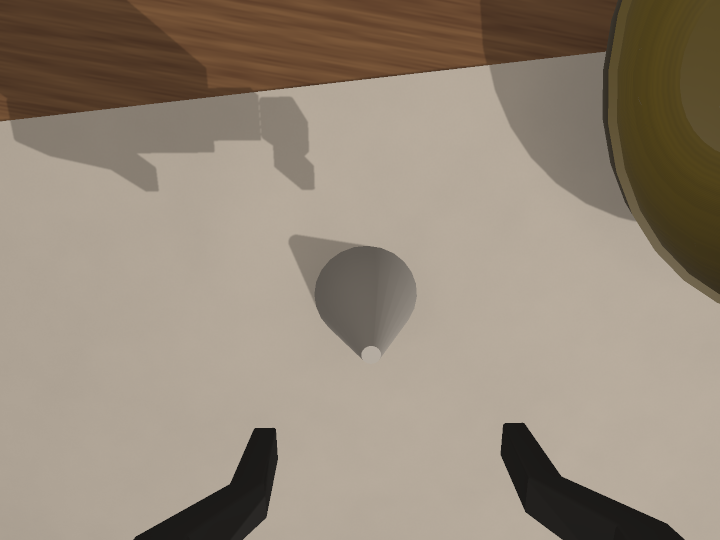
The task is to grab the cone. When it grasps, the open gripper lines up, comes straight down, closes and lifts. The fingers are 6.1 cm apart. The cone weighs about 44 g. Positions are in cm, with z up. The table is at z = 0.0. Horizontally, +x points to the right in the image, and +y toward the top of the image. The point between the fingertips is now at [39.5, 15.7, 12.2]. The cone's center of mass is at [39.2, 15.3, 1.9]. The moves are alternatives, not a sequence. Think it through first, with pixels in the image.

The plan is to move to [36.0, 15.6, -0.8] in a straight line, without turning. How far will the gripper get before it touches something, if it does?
Path of the gripper's tip: [389, 442] to [300, 284]
Height above the table: 12.2 cm to -0.8 cm
After 8.5 cm, a finger hits the cone at [395, 330].
Answer: About 8.5 cm

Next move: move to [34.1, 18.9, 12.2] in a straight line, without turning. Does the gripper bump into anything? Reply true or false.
Path of the gripper's tip: [389, 442] to [176, 335]
Height above the table: 12.2 cm to 12.2 cm
Nothing is in the way.
Answer: false
